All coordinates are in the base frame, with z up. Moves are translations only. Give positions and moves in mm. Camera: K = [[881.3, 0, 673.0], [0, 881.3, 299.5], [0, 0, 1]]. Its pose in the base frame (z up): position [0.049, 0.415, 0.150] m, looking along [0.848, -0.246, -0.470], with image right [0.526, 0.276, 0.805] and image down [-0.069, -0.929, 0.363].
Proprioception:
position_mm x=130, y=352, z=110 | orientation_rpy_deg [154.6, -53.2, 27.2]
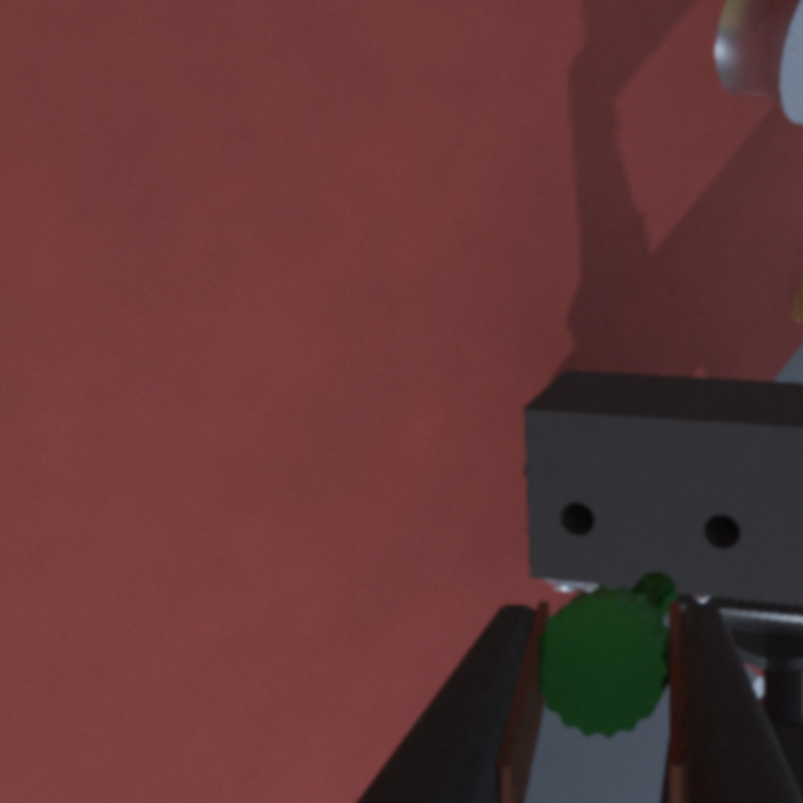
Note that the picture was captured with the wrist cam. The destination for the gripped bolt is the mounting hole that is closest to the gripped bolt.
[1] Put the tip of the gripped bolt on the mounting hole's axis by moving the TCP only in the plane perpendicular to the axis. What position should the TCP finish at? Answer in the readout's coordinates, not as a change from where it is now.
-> x=132, y=349, z=116
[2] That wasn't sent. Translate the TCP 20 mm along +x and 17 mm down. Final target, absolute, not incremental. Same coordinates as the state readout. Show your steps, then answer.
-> Now at x=130, y=352, z=110
Move by x=20, y=0, z=-17
x: 130 + 20 = 150
y: 352 + 0 = 352
z: 110 - 17 = 93
So: x=150, y=352, z=93
